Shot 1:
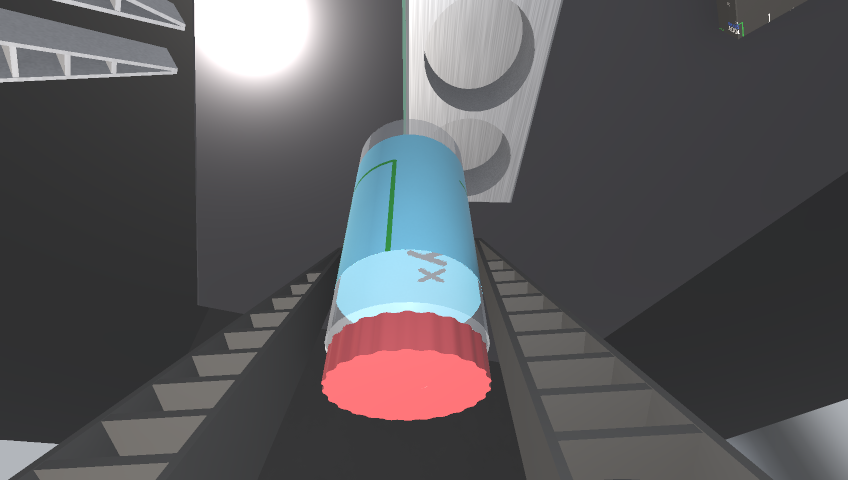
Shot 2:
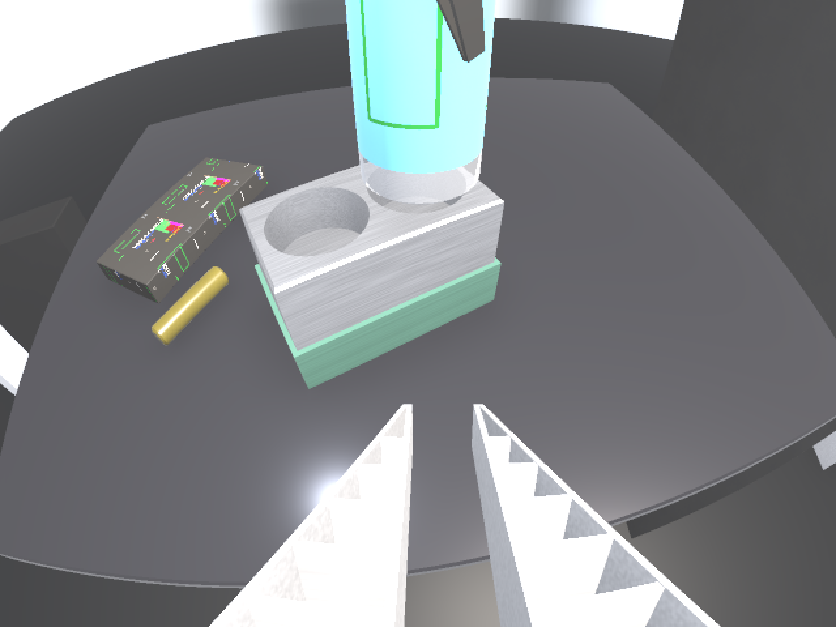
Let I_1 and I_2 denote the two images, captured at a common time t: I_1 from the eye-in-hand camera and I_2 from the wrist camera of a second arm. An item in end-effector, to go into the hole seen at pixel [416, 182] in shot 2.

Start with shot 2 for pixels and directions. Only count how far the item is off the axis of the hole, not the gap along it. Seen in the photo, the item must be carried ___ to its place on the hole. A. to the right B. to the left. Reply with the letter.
B
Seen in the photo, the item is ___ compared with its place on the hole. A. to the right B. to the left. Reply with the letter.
A
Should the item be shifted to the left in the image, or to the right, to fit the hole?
It should be shifted to the left.
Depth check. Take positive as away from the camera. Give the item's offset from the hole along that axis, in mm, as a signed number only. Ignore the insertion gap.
-39.7
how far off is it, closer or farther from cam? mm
closer, 39.7 mm
